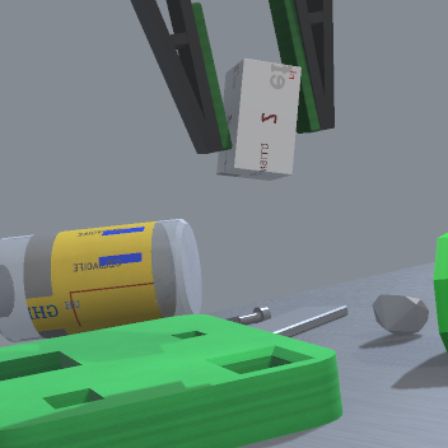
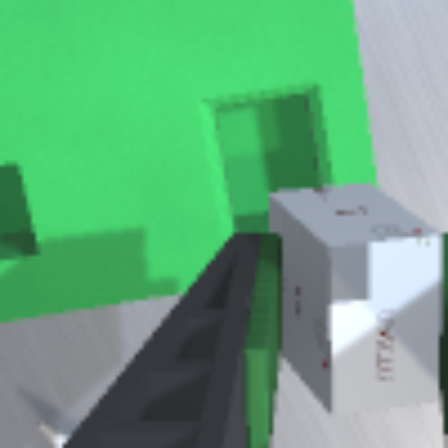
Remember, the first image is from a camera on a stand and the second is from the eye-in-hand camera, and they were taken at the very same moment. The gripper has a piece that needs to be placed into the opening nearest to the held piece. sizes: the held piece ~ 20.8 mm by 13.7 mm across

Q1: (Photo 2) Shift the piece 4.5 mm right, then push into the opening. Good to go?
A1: No. That move goes the wrong way. Tilt the piece's back end 13° left, pivoting on its leading end. Turn it 8° counterclockwise, as seen from its back end. Move the piece 4.5 mm left. Then push it straight in.
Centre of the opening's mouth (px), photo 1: (258, 359)
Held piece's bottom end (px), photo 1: (253, 174)
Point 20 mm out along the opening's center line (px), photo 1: (248, 277)
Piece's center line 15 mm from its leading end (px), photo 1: (258, 113)
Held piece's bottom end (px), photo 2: (320, 264)
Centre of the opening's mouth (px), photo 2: (271, 170)
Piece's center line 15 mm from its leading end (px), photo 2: (357, 298)
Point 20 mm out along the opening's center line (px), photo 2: (277, 212)
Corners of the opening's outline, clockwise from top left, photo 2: (212, 110), (308, 95), (328, 228), (235, 243)
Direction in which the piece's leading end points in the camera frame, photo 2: [-0.32, -0.31, 0.89]
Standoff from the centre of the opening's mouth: 44.4 mm
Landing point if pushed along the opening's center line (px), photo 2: (298, 163)
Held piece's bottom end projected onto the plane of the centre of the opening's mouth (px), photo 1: (275, 355)
